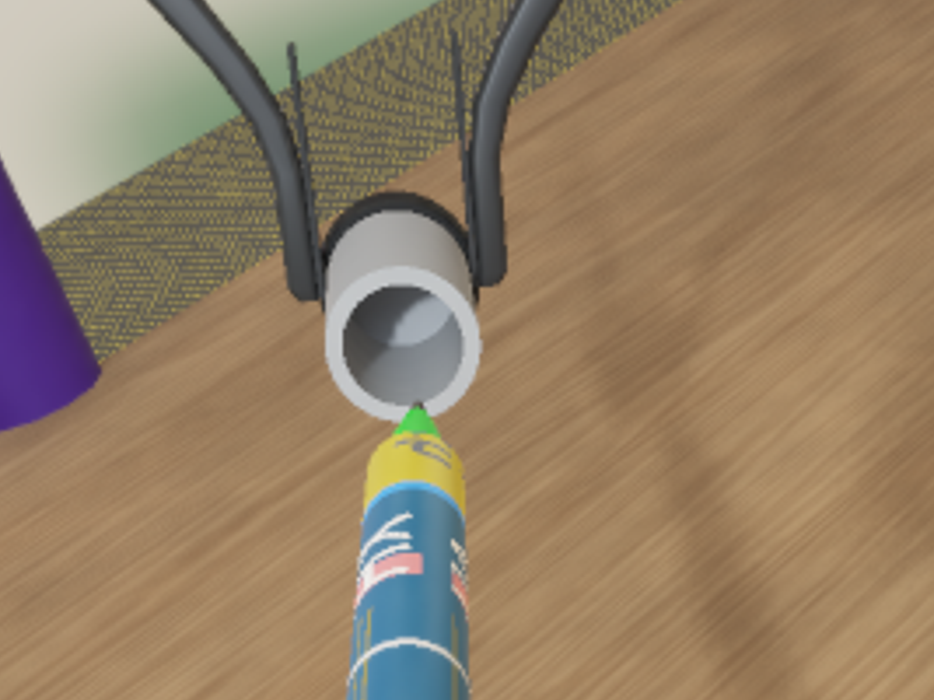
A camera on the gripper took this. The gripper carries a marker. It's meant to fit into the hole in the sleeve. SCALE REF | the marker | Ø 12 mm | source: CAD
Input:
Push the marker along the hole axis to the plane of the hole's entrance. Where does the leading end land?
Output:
[412, 335]
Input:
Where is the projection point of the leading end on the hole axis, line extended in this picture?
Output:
[407, 415]
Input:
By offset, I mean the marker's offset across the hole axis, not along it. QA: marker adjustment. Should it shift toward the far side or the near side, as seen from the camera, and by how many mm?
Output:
Far side, 1.5 mm
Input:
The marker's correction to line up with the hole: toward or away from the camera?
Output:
Away
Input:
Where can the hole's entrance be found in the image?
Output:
[403, 346]
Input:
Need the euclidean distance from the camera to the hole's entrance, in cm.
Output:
25.8 cm
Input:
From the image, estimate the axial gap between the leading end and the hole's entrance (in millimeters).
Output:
24.9 mm
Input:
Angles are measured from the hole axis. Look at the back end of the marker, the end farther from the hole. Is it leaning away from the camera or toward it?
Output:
Toward it
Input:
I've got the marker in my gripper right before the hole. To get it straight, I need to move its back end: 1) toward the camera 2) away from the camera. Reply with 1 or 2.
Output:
2
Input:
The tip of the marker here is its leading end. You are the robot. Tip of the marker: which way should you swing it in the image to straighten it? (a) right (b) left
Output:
b
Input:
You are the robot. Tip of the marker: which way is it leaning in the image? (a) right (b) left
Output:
a
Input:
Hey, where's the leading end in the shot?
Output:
[417, 404]
